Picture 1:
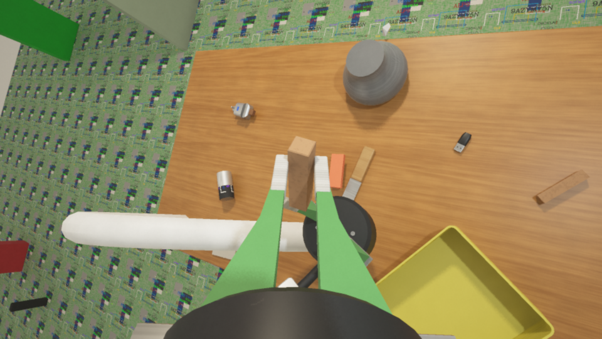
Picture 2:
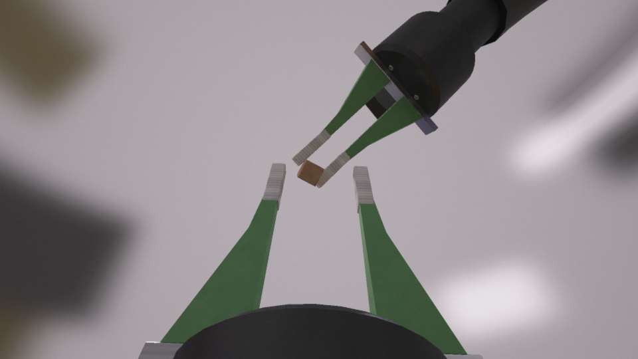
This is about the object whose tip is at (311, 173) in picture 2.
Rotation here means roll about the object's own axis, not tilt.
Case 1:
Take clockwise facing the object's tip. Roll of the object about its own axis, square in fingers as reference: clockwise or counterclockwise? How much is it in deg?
counterclockwise, 20°
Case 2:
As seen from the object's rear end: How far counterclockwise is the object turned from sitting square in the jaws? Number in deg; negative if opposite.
-20
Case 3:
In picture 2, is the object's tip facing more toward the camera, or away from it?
toward
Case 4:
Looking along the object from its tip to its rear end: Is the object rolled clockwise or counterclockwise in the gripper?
counterclockwise
